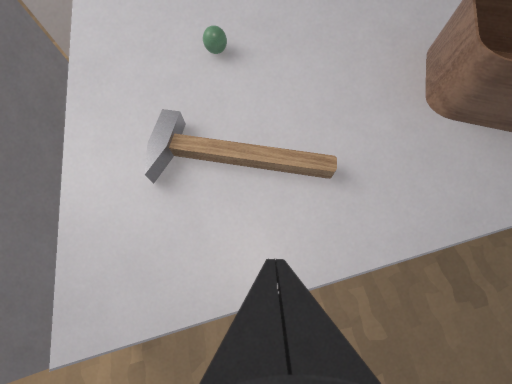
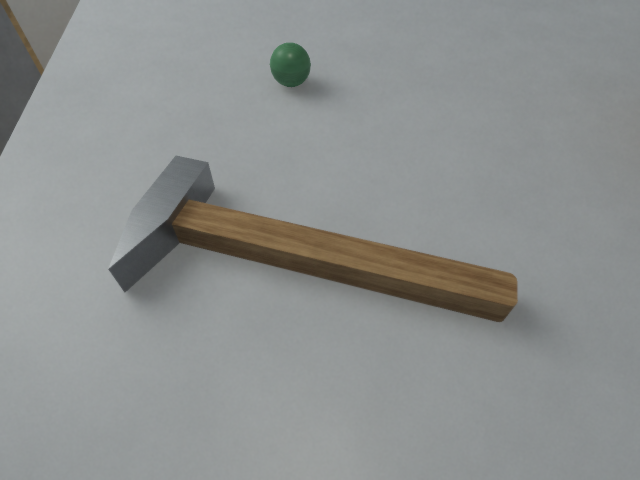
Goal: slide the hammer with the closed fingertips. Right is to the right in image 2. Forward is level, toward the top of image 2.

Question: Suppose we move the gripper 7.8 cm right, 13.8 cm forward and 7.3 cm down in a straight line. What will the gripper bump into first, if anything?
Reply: The hammer
